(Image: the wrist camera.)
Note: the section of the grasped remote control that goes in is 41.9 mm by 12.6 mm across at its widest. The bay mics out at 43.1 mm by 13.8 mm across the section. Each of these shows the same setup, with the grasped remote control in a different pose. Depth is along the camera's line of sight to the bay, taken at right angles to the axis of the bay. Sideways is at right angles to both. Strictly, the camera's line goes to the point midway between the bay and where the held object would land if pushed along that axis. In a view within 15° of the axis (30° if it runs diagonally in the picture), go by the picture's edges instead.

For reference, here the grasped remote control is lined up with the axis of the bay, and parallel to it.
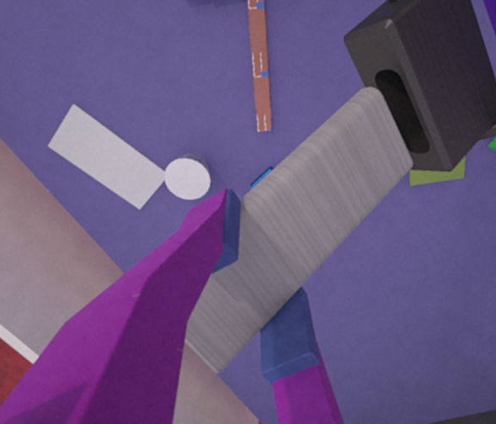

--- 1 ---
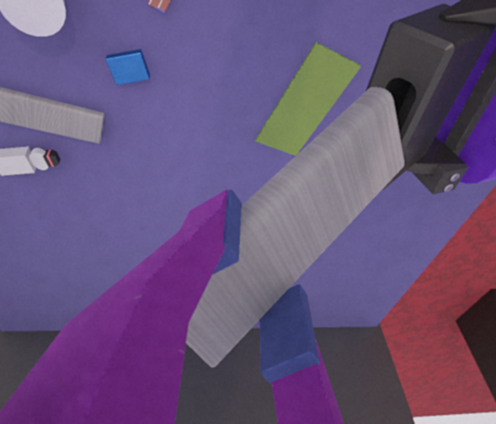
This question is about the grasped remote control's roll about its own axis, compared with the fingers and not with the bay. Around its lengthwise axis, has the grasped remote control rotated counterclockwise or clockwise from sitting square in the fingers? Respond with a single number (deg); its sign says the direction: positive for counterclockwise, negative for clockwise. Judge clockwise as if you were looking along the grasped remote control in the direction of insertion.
-16
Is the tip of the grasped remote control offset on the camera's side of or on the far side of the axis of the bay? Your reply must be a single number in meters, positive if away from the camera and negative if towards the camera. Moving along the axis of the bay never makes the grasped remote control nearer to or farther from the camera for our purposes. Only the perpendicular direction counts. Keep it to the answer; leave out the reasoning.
-0.0037
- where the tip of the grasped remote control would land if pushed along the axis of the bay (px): [394, 124]
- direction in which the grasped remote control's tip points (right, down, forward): [0.70, -0.65, 0.29]
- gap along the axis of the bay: 0.0066 m

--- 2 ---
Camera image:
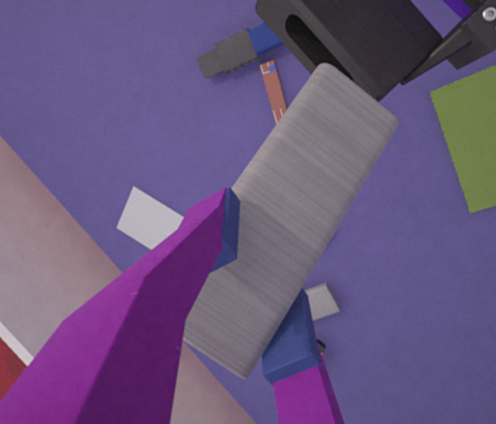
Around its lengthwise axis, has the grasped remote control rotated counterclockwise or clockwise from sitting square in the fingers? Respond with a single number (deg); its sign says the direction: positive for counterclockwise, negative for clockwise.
22
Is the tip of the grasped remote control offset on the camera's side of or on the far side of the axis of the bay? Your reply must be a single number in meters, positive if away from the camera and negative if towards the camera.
-0.0121
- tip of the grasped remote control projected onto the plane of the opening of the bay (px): [368, 86]
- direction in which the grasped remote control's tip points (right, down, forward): [0.54, -0.80, 0.27]
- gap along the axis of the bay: 0.0074 m

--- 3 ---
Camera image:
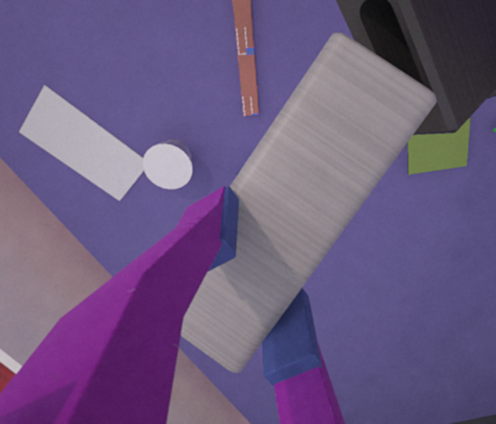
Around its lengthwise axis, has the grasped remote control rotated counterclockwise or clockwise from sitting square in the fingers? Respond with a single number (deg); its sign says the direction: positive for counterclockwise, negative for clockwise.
26
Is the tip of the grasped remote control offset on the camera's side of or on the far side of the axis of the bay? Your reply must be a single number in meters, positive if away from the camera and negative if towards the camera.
-0.0002
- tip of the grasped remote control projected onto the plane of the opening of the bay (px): [394, 57]
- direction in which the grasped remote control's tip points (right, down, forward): [0.56, -0.82, -0.12]
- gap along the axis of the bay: 0.0061 m

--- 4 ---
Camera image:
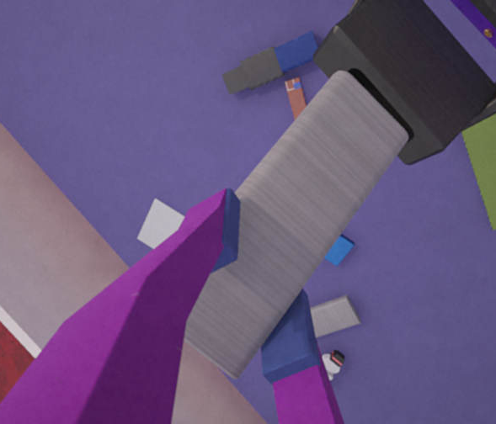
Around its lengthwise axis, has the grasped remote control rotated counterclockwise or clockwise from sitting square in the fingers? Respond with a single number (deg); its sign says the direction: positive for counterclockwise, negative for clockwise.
17
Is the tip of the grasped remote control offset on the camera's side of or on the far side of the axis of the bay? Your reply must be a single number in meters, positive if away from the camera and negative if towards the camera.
-0.0121
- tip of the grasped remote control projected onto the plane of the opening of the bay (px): [389, 89]
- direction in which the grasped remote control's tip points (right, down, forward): [0.60, -0.75, 0.26]
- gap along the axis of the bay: 0.0130 m

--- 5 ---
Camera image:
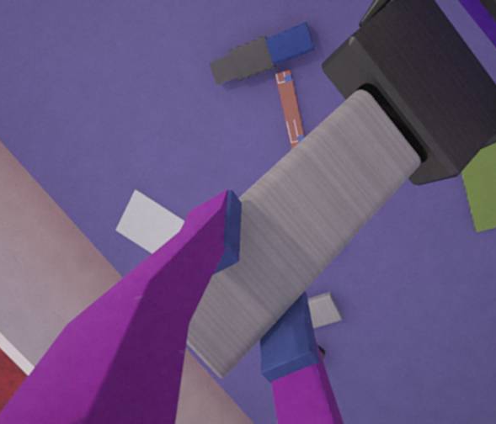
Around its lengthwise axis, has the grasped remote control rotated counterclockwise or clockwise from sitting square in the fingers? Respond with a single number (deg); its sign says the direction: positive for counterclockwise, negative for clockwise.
18
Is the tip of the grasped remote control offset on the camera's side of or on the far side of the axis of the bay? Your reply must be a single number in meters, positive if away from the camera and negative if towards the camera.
0.0004
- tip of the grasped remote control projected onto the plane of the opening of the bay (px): [390, 125]
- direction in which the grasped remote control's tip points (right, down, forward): [0.70, -0.65, 0.30]
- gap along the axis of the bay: 0.0032 m

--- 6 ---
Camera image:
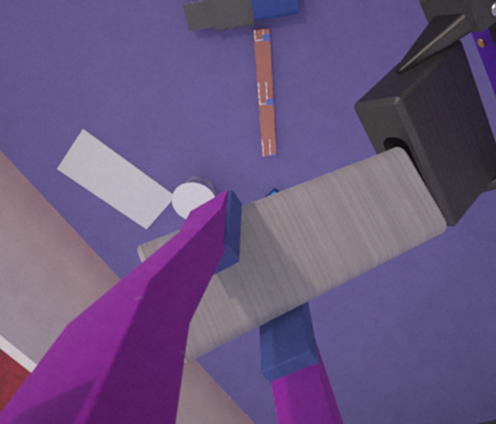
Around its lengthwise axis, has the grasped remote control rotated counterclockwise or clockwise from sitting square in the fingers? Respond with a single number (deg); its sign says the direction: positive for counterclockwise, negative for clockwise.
31
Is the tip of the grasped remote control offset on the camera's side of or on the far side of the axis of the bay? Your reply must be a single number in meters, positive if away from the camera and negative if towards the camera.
-0.0084
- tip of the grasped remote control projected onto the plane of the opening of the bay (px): [429, 175]
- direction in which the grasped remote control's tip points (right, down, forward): [0.88, -0.34, 0.34]
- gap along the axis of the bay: 0.0099 m

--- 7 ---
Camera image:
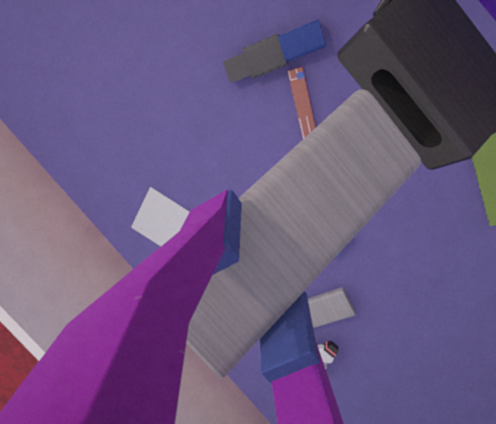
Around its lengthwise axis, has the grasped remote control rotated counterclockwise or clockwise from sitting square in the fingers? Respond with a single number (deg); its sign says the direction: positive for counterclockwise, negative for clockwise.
17
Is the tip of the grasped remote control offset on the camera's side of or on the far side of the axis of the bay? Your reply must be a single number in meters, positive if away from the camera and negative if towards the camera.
-0.0022
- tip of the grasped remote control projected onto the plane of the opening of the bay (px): [409, 107]
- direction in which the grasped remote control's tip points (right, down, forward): [0.70, -0.65, 0.29]
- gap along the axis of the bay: 0.0157 m
